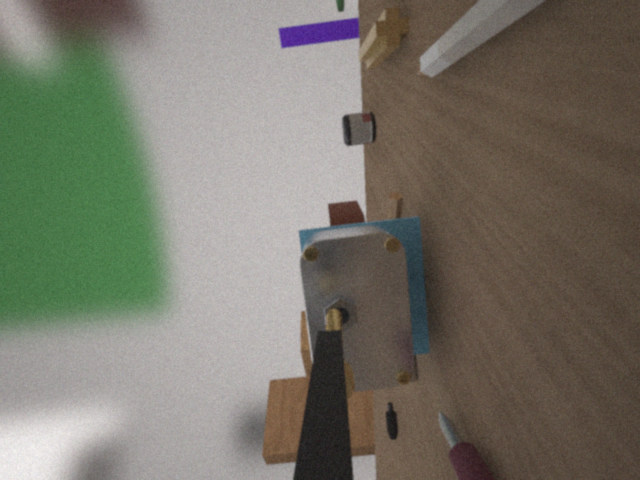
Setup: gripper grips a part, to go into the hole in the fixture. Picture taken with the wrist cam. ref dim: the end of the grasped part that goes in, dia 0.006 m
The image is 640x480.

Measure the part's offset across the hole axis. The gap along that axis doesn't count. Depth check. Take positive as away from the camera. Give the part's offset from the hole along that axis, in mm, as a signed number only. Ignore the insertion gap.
-2.1
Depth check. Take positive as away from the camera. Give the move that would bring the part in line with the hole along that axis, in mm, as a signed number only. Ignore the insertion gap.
+2.1
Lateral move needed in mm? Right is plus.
2.6 mm
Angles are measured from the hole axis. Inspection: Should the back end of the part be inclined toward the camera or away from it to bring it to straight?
The back end should be inclined 4° toward the camera.
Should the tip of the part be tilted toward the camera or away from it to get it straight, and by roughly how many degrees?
Away from the camera, 4°
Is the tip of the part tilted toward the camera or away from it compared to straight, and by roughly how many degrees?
Toward the camera, 4°
